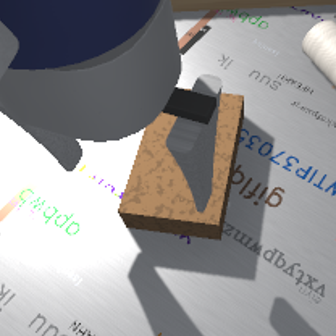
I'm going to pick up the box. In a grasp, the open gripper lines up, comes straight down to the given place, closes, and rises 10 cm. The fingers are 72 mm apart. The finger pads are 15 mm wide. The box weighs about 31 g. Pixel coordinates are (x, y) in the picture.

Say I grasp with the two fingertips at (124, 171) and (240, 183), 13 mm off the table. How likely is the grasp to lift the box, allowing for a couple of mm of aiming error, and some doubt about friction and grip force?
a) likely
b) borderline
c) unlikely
a
